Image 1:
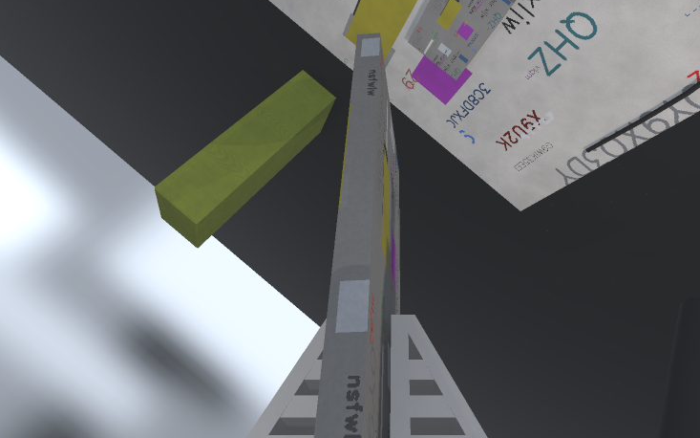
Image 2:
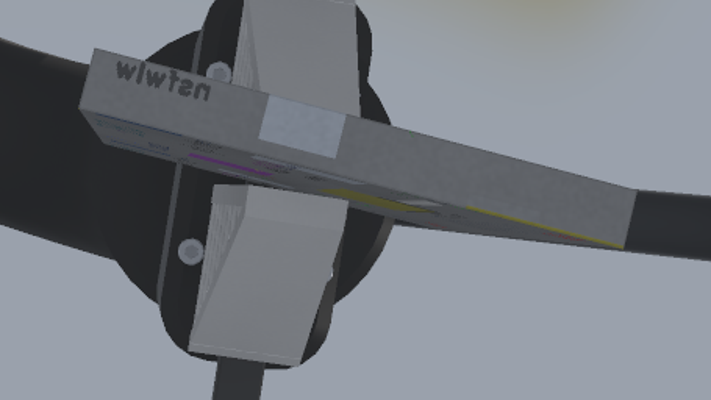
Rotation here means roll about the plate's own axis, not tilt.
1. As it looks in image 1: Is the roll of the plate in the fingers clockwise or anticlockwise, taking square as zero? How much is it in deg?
anticlockwise, 5 deg
